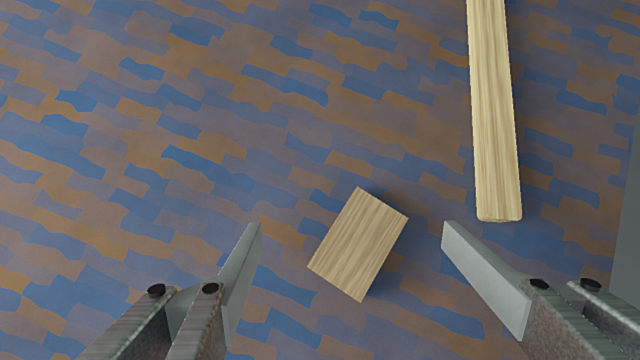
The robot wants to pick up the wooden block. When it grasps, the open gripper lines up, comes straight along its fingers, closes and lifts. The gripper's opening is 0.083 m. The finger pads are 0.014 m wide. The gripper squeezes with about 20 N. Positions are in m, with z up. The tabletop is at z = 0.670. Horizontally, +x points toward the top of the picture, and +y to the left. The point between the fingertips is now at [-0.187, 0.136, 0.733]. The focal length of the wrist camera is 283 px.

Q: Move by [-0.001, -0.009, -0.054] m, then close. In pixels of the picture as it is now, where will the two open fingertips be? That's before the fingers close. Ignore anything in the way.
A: [292, 241] and [420, 240]

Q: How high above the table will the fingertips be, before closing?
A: 0.009 m

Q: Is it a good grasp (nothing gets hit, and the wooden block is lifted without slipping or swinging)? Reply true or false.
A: true

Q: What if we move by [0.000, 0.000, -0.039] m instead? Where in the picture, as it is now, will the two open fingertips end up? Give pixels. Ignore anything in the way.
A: [274, 238] and [414, 237]

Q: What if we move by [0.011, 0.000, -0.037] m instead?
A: [274, 219] and [413, 217]

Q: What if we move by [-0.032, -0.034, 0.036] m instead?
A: [347, 339] and [612, 334]

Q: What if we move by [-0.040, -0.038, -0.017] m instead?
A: [343, 321] and [512, 319]

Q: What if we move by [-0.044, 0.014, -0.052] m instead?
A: [250, 314] and [388, 312]

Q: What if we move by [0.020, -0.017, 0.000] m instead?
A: [300, 193] and [474, 191]

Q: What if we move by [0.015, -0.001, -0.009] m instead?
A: [268, 207] and [433, 205]
